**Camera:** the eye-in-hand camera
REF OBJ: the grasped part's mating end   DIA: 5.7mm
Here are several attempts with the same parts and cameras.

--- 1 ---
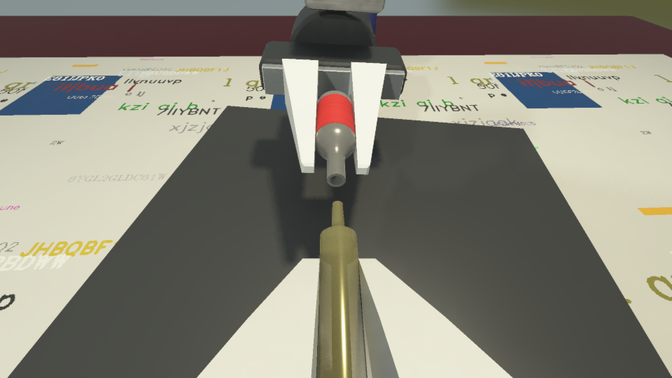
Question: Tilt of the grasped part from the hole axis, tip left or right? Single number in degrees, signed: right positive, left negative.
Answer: 0
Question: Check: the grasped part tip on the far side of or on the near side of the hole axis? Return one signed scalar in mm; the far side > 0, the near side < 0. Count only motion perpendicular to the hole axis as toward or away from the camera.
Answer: -2.3
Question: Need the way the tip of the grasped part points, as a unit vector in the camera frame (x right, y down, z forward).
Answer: [-0.02, -0.73, 0.68]

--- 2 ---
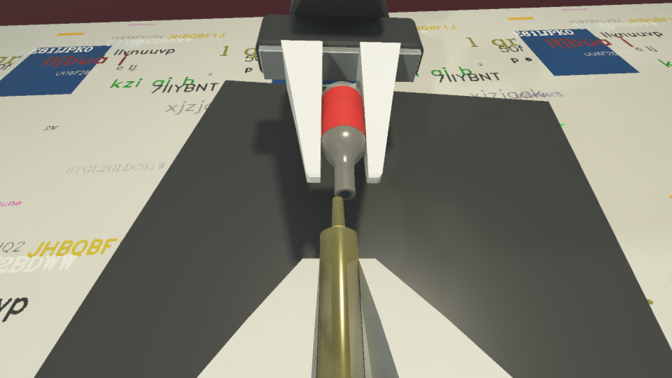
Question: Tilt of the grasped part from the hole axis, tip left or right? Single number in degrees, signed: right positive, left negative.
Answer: 0
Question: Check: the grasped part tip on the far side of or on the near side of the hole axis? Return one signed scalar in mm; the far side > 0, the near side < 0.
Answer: -2.1
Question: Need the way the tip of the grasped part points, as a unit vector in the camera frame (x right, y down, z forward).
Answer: [-0.01, -0.82, 0.57]

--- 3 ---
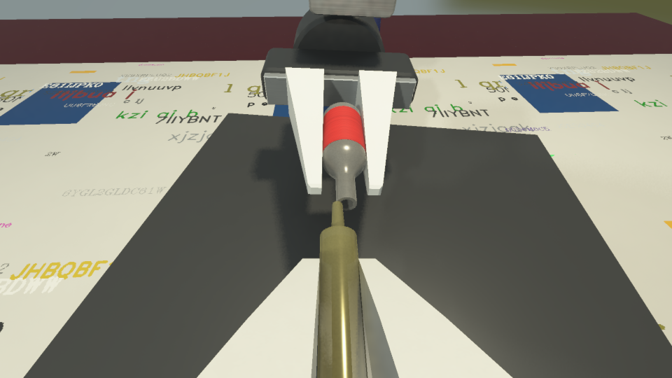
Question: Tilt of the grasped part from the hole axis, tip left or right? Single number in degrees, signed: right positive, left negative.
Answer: 0
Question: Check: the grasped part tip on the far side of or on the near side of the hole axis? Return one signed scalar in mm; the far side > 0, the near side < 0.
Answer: -0.2
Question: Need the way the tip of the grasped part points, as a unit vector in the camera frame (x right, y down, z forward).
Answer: [-0.02, -0.73, 0.68]

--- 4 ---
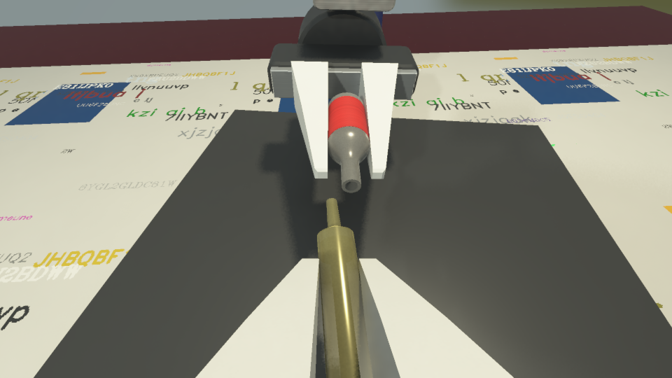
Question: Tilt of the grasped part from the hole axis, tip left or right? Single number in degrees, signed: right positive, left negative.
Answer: -4
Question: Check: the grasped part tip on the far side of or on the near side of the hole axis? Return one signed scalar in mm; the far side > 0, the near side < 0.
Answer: -3.5
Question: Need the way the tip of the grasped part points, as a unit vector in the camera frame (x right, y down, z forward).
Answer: [-0.10, -0.79, 0.61]

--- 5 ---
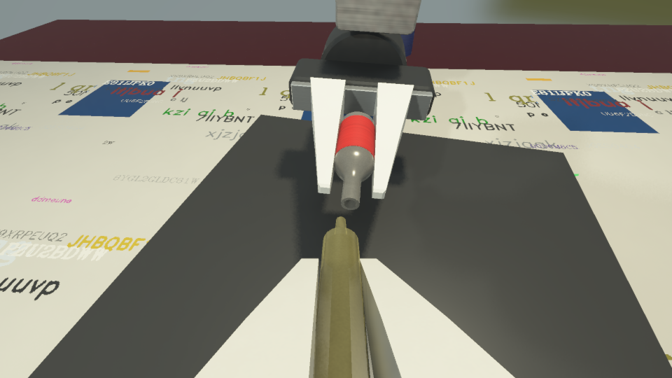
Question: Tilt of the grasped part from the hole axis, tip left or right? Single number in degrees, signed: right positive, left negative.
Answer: -4
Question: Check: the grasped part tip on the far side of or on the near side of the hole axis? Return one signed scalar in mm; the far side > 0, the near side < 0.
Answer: -0.1
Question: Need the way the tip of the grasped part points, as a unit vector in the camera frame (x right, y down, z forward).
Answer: [0.02, -0.43, 0.90]

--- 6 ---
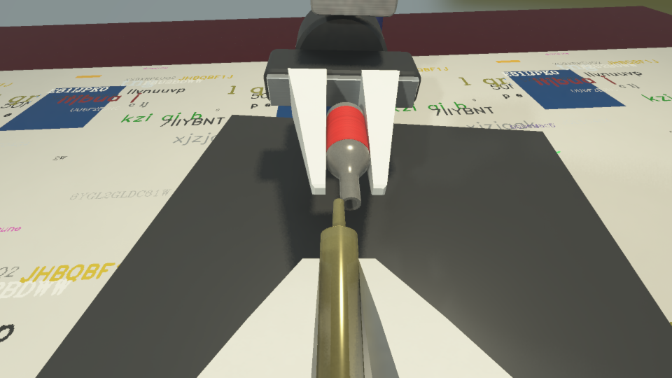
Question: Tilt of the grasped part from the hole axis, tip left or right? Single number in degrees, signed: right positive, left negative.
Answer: 1
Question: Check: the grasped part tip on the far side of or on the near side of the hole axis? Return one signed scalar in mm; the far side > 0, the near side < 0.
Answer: -2.5
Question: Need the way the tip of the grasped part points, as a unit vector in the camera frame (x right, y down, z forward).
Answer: [0.00, -0.78, 0.62]

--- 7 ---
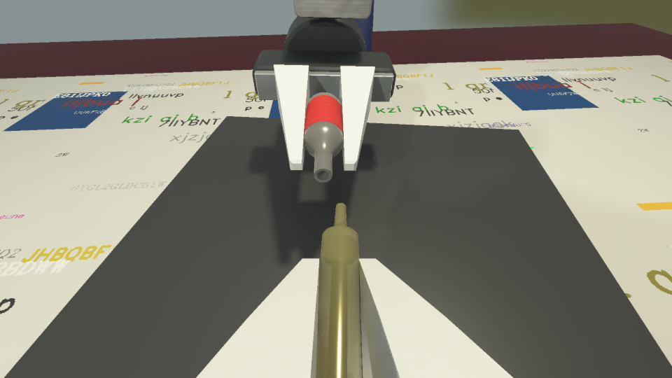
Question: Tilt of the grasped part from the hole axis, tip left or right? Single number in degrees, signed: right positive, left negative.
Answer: 3
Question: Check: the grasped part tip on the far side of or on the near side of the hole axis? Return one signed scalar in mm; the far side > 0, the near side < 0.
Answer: -0.1
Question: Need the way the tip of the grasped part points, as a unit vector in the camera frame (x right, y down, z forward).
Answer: [0.03, -0.69, 0.72]

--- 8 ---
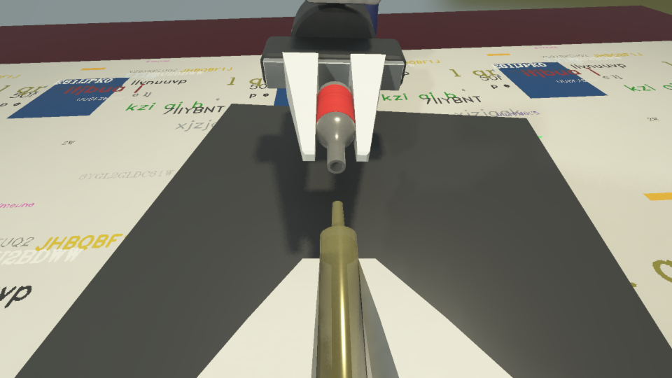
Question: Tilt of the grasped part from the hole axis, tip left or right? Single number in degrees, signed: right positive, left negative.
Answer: 0
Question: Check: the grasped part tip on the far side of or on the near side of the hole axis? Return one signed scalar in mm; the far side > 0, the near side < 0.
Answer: 0.0
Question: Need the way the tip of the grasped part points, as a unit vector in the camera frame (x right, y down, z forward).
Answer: [-0.02, -0.73, 0.68]
